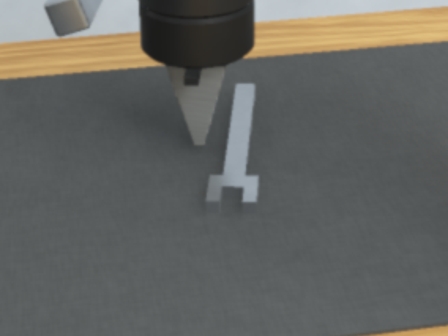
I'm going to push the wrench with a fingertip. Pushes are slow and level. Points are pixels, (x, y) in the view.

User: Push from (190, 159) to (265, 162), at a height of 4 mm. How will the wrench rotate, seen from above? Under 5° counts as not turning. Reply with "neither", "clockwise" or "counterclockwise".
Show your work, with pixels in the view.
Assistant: In the view, it goes mostly right.
The center of mass is at (238, 147).
The push's line passes below the center of mass.
Pushing right, below the center of mass, turns it counterclockwise.
Answer: counterclockwise
